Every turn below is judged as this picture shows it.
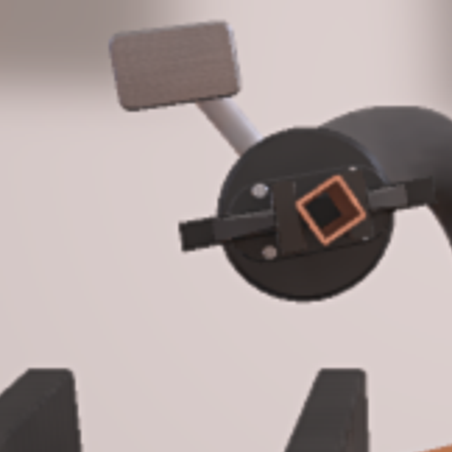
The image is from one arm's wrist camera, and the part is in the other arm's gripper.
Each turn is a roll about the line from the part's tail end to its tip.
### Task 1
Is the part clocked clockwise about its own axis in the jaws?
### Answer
No

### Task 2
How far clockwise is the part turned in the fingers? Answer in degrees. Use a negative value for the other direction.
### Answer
-24
